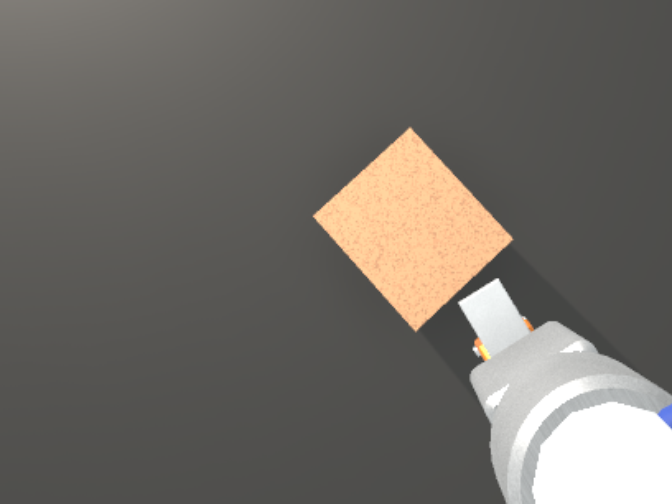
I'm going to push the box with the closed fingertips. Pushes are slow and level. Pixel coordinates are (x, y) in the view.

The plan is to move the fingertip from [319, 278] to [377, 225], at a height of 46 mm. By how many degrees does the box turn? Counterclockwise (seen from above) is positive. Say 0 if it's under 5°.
-11
